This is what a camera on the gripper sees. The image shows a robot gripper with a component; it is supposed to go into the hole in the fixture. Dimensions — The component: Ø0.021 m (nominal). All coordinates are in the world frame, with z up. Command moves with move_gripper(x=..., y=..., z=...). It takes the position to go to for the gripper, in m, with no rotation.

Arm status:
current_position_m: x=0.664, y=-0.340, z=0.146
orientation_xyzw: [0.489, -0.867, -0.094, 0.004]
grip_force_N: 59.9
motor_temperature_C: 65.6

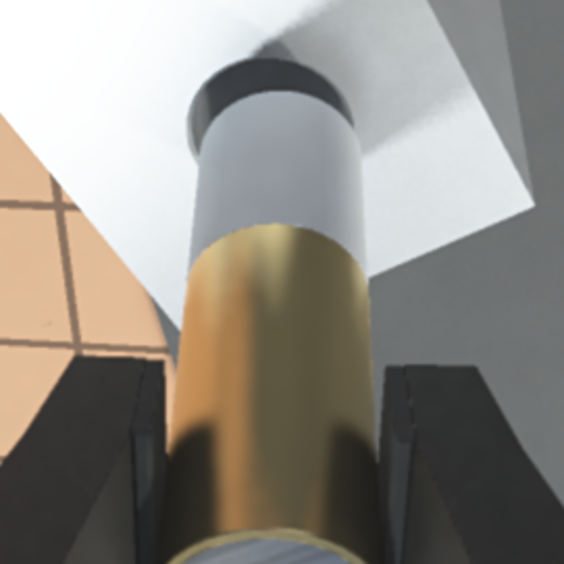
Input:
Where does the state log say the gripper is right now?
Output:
x=0.664, y=-0.340, z=0.146
